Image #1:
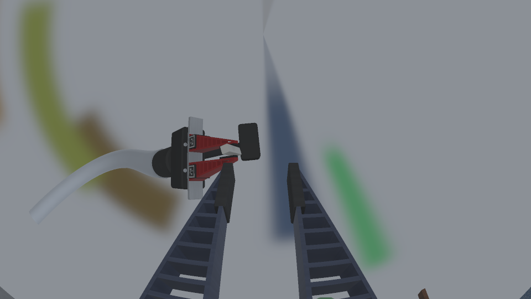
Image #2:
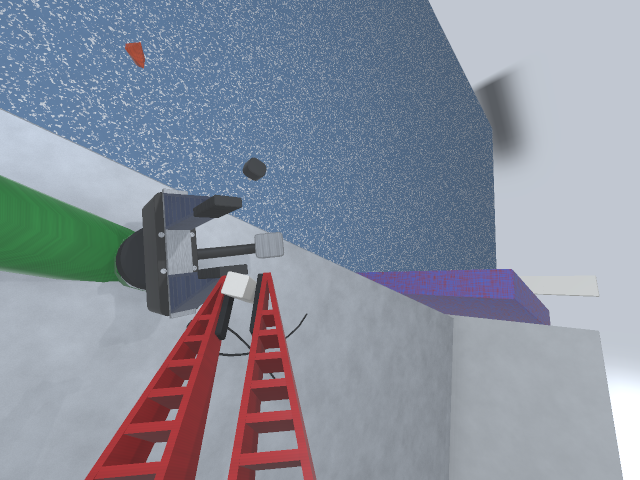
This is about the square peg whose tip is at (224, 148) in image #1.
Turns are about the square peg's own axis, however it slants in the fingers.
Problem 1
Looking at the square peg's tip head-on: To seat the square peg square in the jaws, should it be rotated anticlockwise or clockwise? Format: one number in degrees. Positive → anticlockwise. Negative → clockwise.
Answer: -17

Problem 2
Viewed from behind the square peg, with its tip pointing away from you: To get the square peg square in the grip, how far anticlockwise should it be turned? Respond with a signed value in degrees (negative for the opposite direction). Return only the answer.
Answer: 17

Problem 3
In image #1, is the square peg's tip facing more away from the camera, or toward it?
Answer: toward

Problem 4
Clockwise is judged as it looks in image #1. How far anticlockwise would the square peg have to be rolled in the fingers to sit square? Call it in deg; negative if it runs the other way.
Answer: -17
